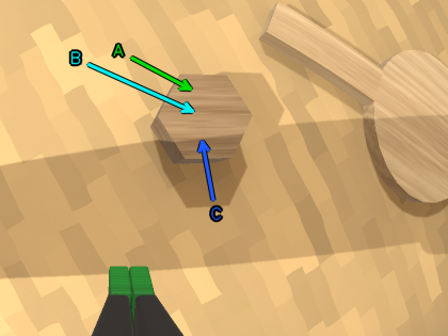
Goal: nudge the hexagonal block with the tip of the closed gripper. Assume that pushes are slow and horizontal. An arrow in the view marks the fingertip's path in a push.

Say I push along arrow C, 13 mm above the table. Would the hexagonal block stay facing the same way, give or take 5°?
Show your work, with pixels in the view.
The push goes from (213, 199) to (202, 142).
In the view, it goes mostly up.
The center of mass is at (199, 121).
The push's line passes through the center of mass.
Pushing up, through the center of mass, slides it with almost no turn.
Answer: Yes
